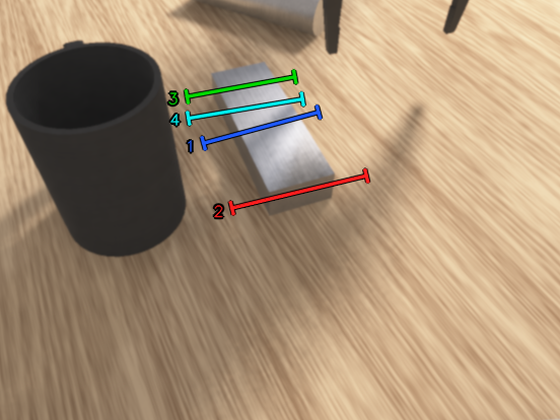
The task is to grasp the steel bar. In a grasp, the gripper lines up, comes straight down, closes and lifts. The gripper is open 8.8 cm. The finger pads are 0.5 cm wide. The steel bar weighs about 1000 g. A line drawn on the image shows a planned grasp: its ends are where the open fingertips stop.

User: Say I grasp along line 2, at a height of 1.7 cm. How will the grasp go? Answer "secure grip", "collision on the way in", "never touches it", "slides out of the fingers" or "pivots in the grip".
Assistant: slides out of the fingers
